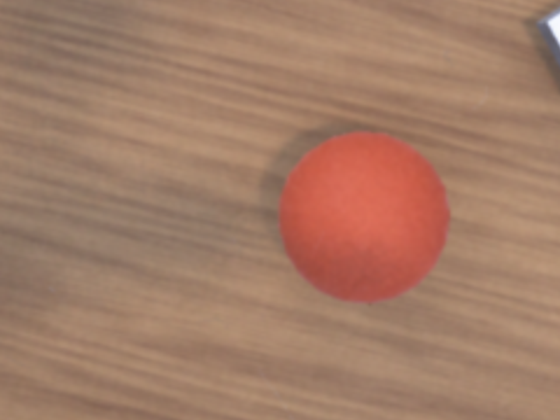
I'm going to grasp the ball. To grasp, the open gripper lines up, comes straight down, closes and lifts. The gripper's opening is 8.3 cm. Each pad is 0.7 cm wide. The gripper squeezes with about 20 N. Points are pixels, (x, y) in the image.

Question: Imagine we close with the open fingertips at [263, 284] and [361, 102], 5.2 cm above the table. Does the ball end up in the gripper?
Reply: No.
